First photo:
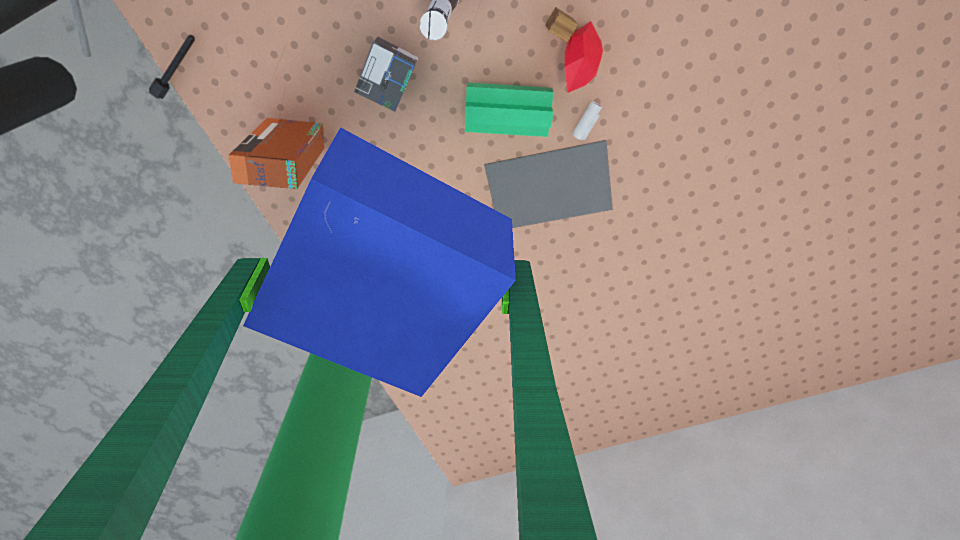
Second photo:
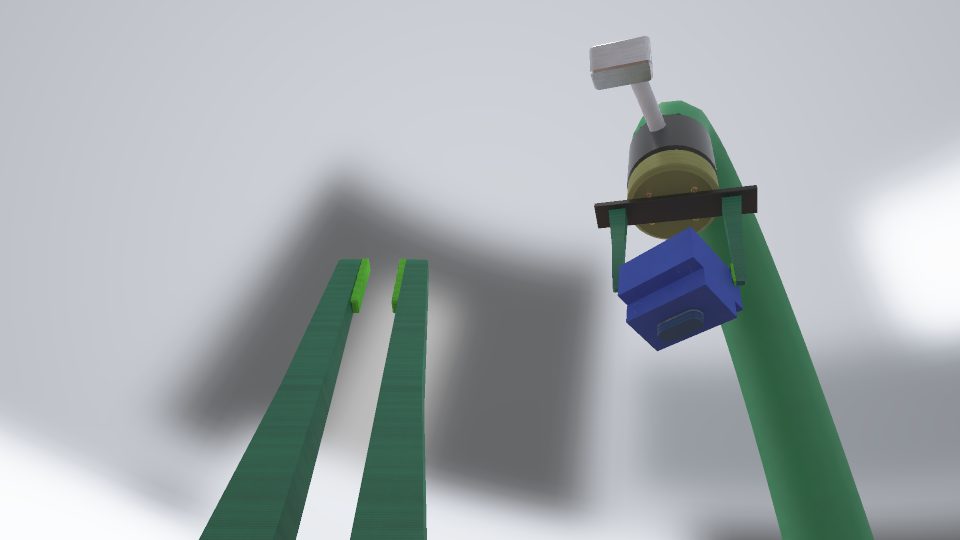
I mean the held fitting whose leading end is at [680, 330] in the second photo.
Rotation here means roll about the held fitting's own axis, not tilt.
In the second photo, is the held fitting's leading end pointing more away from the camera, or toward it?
Toward
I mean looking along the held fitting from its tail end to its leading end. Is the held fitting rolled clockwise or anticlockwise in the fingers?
Clockwise
